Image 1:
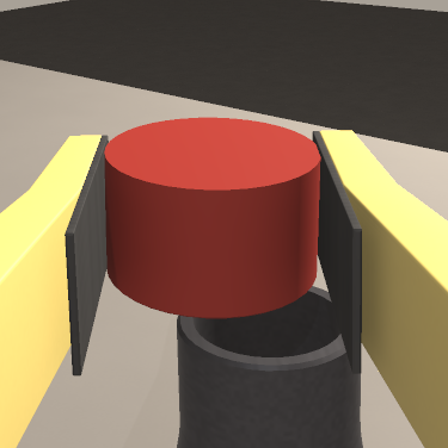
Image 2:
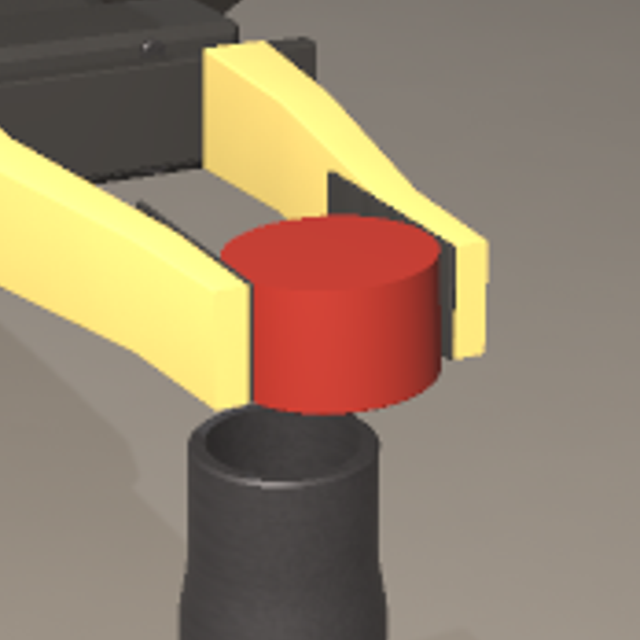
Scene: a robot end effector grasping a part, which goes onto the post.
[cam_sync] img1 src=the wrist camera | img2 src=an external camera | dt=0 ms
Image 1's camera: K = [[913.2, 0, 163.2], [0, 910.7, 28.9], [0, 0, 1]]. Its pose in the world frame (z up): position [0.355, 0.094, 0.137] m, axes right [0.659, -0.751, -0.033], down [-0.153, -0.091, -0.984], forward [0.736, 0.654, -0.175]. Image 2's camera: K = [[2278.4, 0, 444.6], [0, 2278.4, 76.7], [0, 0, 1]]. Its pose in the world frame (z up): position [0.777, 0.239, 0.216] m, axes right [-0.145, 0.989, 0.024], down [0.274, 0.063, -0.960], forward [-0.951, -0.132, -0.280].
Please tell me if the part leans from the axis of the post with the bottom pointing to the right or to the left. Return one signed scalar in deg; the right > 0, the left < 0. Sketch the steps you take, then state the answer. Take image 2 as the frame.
Bottom at (333, 371)
10 mm back along its center line: (331, 309)
If it were straight, that would be at (334, 309)
The difference has a component of 2.7 px to the left
At about 6.61 px/mm, that's 2.7 / 6.61 = 0.4 mm
Its rear end leans asin(0.4 / 10) = 2° that way, so its bottom points to the right
Answer: +2
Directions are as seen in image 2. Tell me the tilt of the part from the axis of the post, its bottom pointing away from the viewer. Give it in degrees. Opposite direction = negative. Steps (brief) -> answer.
If it were straight, the part would be seen about 66° from end-on
It's seen about 67° from end-on
Its rear end leans 67 - 66 = 1° away from the viewer, so its bottom points toward the viewer
Answer: -1
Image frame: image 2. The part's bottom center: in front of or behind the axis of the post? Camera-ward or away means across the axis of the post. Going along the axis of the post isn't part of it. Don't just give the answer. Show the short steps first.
Image 2: bottom at (333, 371), post at (283, 440)
Image 1: bottom at (211, 265), post at (267, 318)
Let g be the gap along the axis, d the offset away from image 2's camera, and s the offset to the right in image 2
s ≈ 7.5 mm
In image 2 it looks 10.4 mm out along the axis: 0.9 g + 0.43 d - 0.01 s = 10.4
In image 1 it looks 7.7 mm out along the axis: 0.89 g - 0.43 d + 0.19 s = 7.7
Solving: g = 9.4 mm, d = 4.8 mm
Answer: Behind
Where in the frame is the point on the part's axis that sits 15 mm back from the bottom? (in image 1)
(211, 176)
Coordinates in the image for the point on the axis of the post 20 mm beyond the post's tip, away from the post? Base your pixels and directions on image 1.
(266, 199)
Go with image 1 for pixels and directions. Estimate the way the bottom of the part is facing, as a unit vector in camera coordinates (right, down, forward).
[0.00, 0.98, 0.20]
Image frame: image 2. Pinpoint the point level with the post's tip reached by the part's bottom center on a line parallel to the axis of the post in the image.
(333, 427)
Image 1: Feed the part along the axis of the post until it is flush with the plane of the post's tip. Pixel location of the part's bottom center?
(212, 320)
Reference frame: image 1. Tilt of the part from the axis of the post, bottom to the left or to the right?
Left
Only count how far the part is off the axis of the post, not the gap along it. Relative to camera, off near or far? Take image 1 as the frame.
Near
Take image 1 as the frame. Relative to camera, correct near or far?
Far
